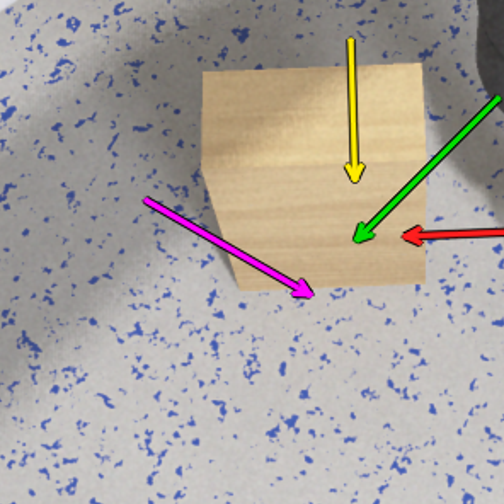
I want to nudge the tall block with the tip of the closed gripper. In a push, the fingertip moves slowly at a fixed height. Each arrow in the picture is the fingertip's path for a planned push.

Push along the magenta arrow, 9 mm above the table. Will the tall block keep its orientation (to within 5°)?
No
